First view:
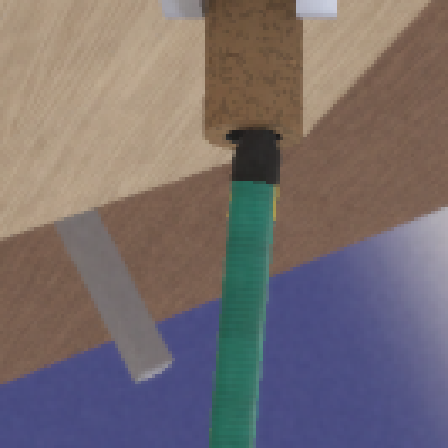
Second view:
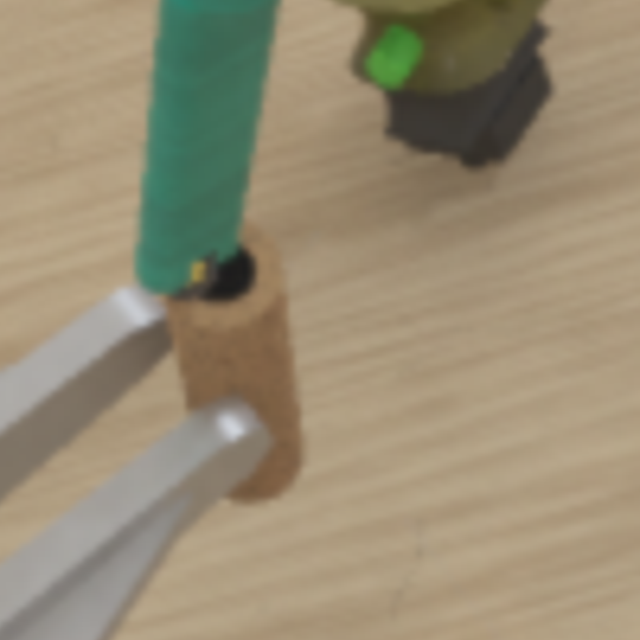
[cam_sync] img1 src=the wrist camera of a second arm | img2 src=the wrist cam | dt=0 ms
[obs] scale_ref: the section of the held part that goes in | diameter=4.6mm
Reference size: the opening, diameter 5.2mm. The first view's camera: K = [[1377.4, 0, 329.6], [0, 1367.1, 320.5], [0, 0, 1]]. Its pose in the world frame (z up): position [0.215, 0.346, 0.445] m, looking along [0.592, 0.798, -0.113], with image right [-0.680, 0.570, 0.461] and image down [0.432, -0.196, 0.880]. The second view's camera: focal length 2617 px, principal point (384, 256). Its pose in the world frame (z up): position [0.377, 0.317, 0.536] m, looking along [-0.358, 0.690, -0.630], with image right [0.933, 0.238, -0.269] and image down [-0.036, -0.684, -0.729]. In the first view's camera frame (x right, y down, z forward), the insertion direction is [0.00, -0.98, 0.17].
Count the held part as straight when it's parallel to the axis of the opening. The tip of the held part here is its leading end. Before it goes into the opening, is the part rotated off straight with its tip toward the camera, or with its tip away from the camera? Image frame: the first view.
It's rotated with its tip toward the camera.
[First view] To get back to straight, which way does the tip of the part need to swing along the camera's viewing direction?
Away from the camera
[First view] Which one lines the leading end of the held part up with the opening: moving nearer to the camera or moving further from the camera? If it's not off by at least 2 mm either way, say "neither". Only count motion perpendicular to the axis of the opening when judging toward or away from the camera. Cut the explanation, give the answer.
further
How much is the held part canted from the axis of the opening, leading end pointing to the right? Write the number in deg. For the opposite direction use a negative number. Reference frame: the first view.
4
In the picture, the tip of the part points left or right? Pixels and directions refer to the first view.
right
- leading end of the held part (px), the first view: (259, 130)
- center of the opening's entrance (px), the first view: (253, 137)
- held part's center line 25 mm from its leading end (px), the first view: (236, 388)
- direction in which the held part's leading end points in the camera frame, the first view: [0.08, -0.99, 0.06]
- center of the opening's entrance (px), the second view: (221, 271)
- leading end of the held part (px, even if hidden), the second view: (182, 286)
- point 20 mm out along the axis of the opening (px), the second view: (200, 151)
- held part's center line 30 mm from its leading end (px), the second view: (207, 97)
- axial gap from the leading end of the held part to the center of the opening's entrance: 0.3 mm
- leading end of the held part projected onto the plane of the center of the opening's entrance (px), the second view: (182, 287)
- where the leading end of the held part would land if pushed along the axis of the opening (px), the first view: (259, 127)
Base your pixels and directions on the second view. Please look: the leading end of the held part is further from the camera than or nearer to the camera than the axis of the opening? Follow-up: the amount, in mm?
nearer, 0.8 mm
